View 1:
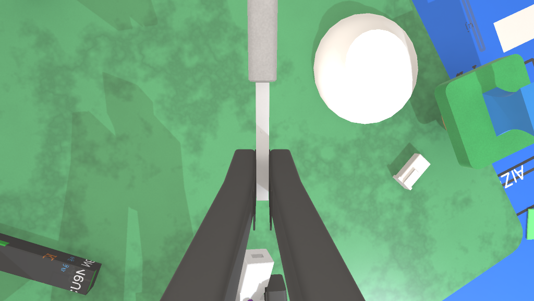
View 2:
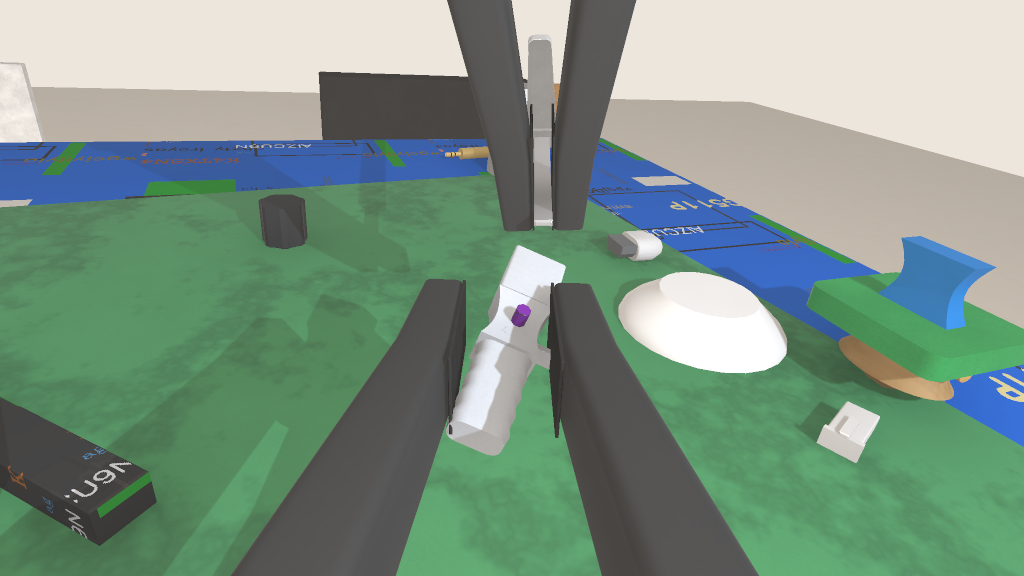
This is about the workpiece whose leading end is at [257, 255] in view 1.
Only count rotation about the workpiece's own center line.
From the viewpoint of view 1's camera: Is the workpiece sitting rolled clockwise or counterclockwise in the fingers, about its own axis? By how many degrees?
Counterclockwise, 18°
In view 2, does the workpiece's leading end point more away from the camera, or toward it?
Away
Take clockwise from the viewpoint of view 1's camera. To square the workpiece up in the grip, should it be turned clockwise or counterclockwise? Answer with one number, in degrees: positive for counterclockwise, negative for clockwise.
-18
